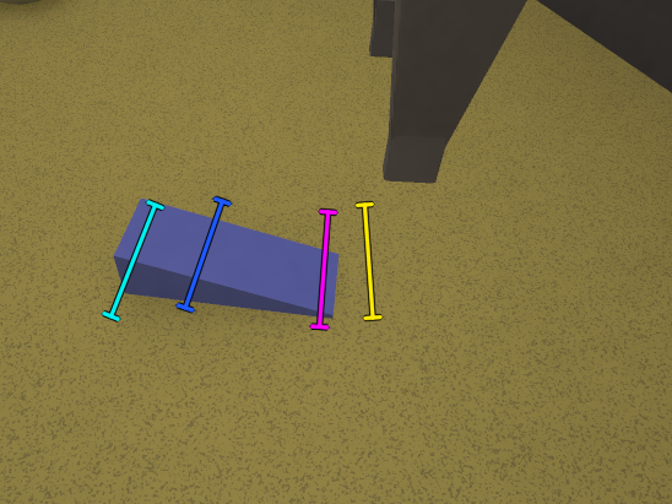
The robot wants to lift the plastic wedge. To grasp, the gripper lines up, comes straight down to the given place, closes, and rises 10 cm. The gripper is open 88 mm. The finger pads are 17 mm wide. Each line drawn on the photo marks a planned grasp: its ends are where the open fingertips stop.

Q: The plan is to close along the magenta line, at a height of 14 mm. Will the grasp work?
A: No.
